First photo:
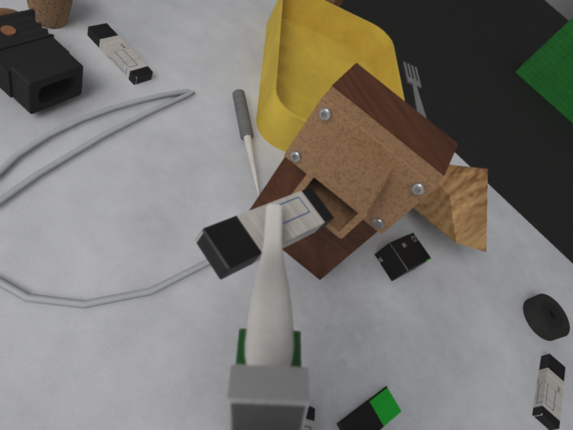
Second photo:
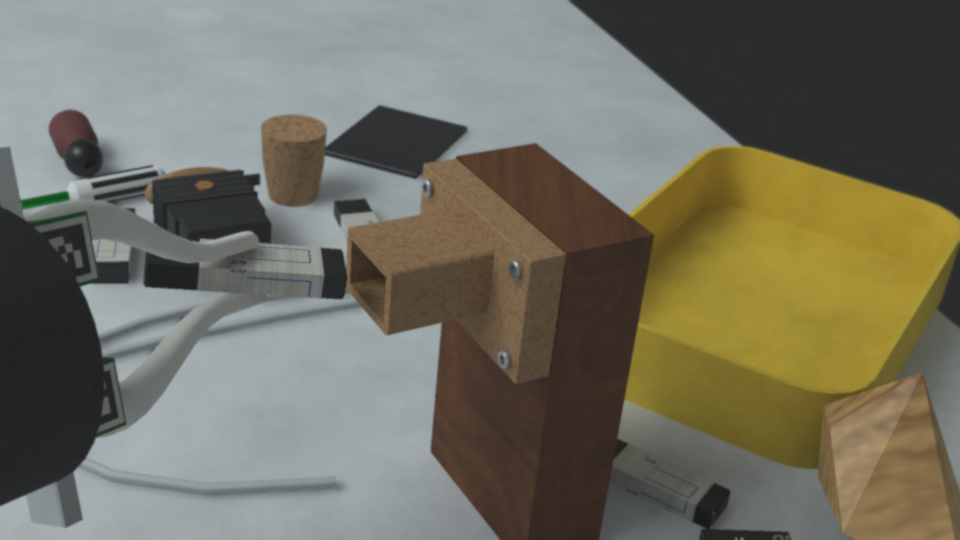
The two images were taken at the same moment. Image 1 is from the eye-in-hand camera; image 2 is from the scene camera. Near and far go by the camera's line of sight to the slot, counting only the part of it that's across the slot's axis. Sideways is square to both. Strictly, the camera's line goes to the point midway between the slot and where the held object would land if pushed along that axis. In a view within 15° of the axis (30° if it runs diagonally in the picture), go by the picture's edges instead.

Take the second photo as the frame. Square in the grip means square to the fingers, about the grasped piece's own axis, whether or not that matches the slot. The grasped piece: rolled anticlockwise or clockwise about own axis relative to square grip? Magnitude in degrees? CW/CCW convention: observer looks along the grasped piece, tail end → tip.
Clockwise, 22.9 degrees

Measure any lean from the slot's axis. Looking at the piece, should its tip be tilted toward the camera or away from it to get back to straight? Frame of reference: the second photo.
away

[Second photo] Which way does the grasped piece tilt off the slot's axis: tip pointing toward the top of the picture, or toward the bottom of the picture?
Down

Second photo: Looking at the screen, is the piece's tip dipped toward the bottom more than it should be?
Yes

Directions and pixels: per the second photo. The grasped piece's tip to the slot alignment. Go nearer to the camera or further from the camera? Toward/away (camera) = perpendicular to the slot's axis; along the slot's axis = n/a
Nearer

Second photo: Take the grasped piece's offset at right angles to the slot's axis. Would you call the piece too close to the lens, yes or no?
No
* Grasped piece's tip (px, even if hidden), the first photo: (318, 207)
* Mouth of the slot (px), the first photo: (327, 205)
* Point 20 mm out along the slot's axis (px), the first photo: (305, 234)
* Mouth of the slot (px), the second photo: (367, 281)
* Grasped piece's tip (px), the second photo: (343, 274)
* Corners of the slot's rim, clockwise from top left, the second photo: (351, 239), (386, 277), (383, 323), (349, 284)
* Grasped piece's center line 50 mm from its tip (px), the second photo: (162, 261)
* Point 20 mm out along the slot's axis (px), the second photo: (302, 294)
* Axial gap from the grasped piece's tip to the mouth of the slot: 6 mm
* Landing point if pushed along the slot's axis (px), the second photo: (363, 270)
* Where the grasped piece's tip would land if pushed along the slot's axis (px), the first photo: (324, 198)
